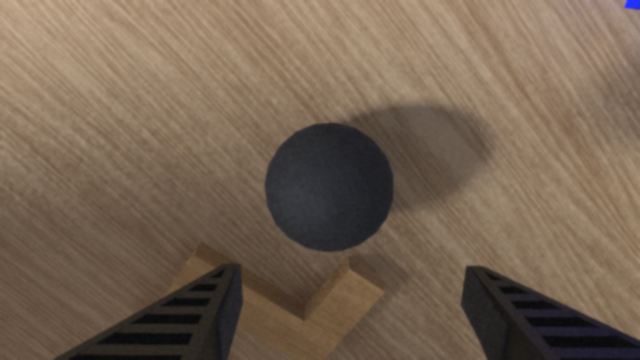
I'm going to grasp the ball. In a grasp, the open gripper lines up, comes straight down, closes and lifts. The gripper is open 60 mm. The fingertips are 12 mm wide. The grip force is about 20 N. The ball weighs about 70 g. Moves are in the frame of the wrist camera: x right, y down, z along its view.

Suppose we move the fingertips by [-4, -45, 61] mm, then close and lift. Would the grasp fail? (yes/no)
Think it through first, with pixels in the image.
Open fingertips: [259, 139] and [403, 141]
Their height above the table: 47 mm
Way in: clear.
The fingers overlap it by 5 mm from their tips.
They meet a corner or a slope.
That's too steep for friction to hold.
Answer: yes

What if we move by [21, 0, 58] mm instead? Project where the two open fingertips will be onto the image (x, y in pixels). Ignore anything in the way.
[319, 248] and [465, 249]

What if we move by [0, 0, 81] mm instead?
[274, 240] and [403, 241]
